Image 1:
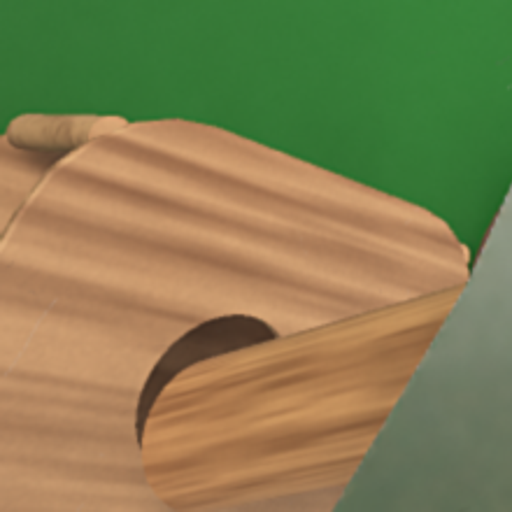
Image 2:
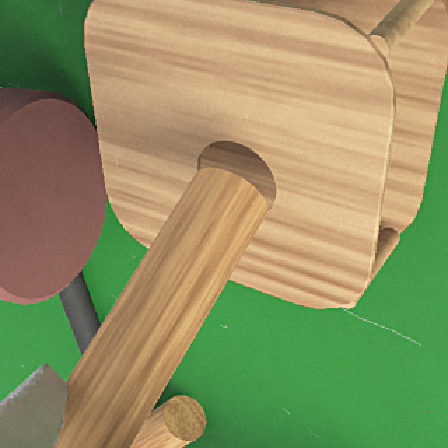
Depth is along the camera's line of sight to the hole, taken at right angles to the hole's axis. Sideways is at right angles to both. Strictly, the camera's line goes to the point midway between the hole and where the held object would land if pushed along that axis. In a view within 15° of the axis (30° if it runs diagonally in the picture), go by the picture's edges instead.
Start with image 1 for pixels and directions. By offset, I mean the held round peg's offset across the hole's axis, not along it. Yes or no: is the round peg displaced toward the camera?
Yes
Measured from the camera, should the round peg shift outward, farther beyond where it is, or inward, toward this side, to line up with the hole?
Outward
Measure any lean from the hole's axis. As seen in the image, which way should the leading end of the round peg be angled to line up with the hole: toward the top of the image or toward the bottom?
top
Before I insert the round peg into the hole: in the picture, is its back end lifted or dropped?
Lifted
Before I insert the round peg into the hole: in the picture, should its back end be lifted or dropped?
Dropped
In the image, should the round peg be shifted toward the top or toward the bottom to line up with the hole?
Toward the top
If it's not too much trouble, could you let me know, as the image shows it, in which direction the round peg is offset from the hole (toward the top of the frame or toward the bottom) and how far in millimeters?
Toward the bottom of the frame, 4.1 mm
